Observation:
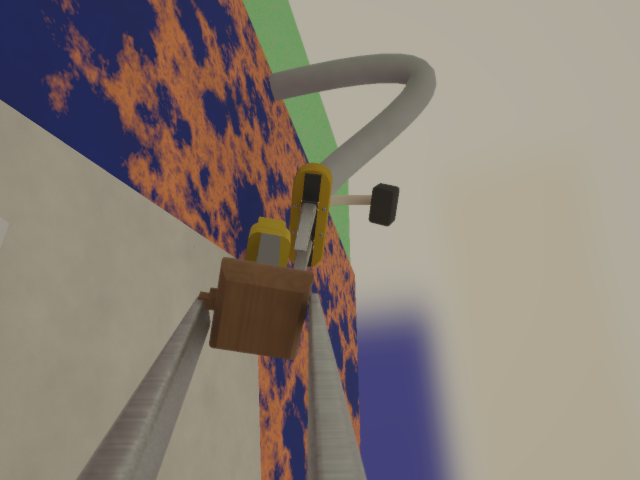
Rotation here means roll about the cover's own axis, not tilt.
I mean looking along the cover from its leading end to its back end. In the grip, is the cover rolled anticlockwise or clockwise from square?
anticlockwise
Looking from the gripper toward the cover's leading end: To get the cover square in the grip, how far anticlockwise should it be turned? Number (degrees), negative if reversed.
13.1
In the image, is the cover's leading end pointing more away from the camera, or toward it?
away
